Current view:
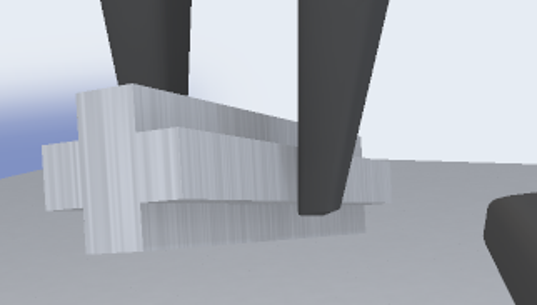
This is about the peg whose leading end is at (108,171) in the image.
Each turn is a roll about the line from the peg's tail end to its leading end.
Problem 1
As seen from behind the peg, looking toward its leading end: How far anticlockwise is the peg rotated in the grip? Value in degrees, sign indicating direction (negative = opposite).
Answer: -6.3
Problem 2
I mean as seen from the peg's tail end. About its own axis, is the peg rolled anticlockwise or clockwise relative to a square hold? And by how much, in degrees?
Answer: Clockwise, 6.3 degrees
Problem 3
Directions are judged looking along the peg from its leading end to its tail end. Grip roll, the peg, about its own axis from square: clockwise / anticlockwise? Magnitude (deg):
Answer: Anticlockwise, 6.3 degrees
